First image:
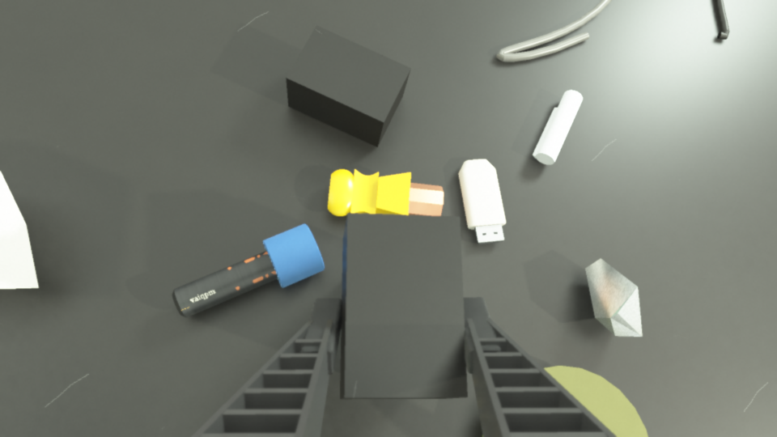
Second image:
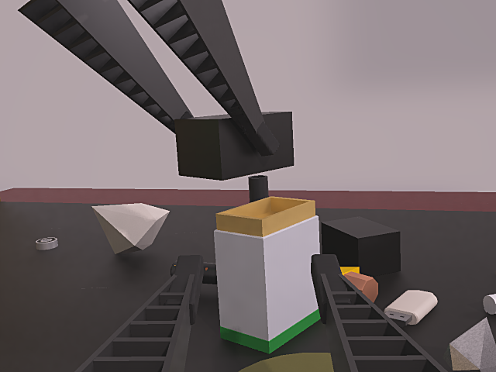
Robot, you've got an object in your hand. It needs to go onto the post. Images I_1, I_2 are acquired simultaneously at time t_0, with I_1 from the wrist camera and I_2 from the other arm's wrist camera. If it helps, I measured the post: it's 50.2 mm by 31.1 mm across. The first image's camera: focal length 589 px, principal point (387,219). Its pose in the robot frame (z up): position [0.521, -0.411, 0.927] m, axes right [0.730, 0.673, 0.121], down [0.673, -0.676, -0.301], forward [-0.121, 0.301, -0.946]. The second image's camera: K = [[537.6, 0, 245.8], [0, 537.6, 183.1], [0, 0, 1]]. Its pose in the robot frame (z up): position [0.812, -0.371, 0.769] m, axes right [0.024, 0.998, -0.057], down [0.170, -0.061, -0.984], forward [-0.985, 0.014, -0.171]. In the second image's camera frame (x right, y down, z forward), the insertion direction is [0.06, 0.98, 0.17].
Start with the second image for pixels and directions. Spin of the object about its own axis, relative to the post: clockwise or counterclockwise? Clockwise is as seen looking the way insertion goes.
clockwise
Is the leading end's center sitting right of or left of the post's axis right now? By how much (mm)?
14.9 mm left
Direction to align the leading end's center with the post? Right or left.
right
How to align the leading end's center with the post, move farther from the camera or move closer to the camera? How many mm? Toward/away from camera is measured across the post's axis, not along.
0.1 mm closer
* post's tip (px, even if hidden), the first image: (412,297)
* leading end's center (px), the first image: (392,316)
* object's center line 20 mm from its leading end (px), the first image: (400,307)
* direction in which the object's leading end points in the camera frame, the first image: [-0.12, 0.30, 0.95]
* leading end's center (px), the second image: (237,170)
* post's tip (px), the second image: (266,206)
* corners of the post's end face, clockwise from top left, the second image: (215,213), (271,196), (314,200), (261,219)
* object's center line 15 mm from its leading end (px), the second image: (236,143)
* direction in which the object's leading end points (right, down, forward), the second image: [0.06, 0.98, 0.17]
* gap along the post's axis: 21.2 mm
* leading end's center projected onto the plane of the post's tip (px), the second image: (240,208)
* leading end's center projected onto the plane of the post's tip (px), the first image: (385,324)
